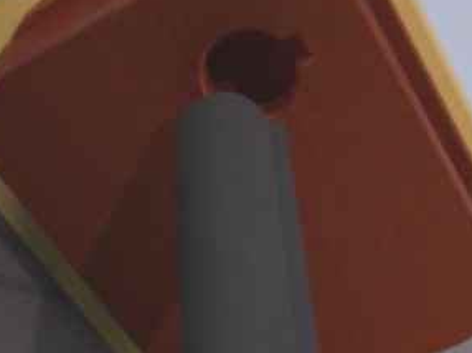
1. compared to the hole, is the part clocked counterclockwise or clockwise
clockwise
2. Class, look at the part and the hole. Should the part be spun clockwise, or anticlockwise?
anticlockwise
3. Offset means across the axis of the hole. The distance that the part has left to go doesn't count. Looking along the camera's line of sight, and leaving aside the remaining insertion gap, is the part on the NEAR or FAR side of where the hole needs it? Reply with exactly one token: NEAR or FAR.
FAR
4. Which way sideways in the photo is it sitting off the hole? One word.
left
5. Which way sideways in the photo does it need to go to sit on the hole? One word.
right
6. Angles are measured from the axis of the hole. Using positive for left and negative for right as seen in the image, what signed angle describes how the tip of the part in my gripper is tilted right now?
6°
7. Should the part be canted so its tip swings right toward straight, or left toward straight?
Right
